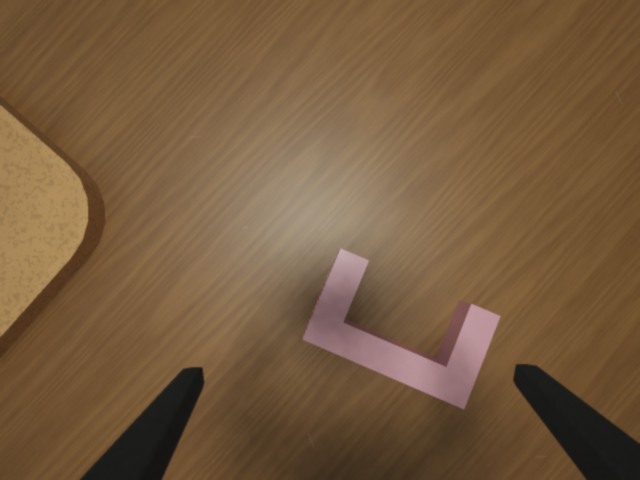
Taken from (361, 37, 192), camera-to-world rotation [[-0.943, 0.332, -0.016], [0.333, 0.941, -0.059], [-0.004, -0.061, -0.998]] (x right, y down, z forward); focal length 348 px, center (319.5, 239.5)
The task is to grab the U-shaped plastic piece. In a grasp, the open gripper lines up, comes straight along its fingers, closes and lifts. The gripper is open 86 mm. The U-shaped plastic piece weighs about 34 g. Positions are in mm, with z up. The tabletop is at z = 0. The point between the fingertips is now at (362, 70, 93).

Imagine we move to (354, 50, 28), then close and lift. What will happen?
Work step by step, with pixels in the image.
Open fingertips: (254, 284) and (437, 282)
Their height above the table: 28 mm
Way in: clear.
Between the pads: nothing. They close 11 mm short of it.
Answer: The fingers miss it, and close on air.
